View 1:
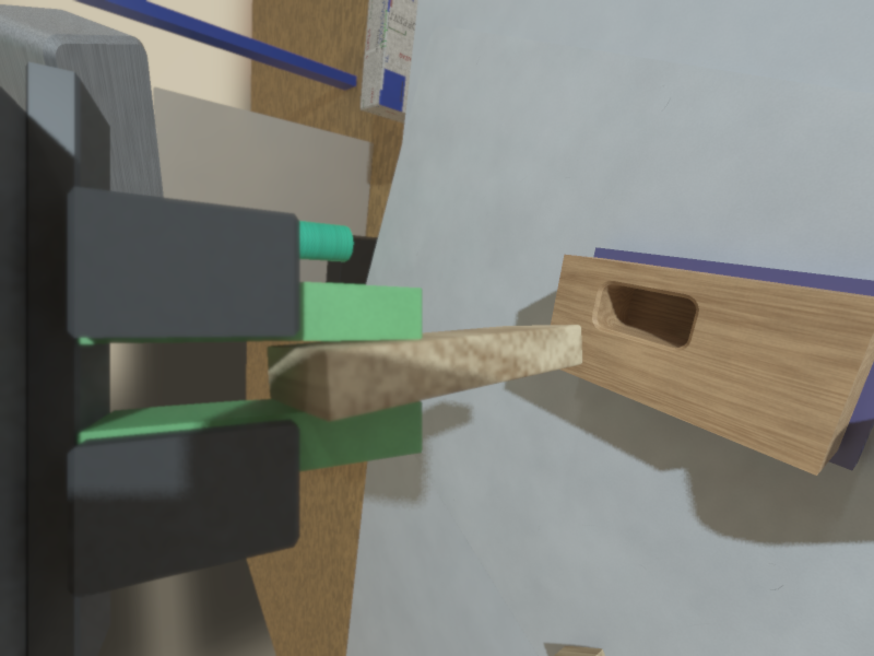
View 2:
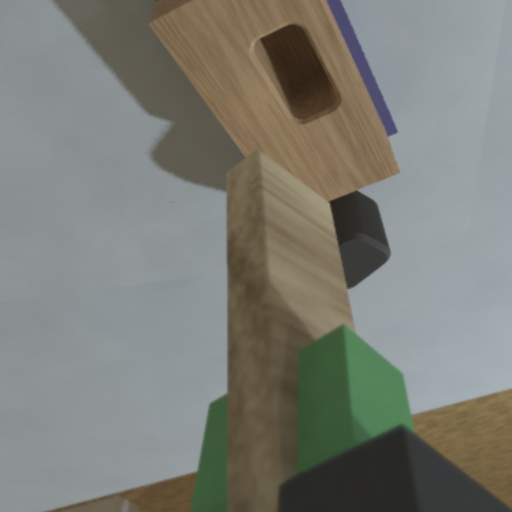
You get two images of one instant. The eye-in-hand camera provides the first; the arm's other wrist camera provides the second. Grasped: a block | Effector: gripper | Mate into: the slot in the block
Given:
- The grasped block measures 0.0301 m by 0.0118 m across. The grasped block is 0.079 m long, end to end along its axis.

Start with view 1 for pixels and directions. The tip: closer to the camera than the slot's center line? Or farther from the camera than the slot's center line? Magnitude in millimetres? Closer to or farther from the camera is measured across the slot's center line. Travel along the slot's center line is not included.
farther, 4.8 mm

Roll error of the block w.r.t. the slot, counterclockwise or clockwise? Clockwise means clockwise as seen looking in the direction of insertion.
counterclockwise

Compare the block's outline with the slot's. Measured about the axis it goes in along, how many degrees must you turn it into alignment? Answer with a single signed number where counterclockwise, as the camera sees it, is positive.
-15 degrees

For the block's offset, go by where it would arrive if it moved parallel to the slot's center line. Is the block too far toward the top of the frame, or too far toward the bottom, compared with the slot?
Too far toward the bottom

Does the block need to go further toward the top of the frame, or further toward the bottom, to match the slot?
Further toward the top

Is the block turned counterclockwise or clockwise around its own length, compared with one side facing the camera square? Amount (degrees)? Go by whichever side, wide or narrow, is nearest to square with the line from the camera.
clockwise, 8°

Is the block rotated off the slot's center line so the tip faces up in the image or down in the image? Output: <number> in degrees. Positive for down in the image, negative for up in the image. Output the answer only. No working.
-1

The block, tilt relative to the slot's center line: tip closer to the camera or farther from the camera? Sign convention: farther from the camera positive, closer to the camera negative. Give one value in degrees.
4

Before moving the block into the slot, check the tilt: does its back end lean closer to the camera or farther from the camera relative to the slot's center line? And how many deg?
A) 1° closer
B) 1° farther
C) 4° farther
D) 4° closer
D
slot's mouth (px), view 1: (639, 314)
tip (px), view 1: (538, 343)
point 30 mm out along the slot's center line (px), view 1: (598, 316)
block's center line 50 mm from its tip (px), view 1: (414, 361)
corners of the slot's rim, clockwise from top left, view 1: (602, 282), (697, 300), (683, 351), (593, 325)
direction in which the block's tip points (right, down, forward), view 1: [0.76, -0.06, 0.65]
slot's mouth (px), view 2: (297, 76)
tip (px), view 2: (280, 189)
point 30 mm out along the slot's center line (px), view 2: (304, 124)
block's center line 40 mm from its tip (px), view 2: (295, 321)
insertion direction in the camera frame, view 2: [-0.08, -0.64, 0.77]
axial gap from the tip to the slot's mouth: 57.8 mm
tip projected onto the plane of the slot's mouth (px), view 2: (273, 82)
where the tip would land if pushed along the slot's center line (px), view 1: (629, 333)

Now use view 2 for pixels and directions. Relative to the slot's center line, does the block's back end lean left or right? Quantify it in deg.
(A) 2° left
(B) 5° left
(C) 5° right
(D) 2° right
D

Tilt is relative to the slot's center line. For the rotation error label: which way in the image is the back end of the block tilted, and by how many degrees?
Right, 2°
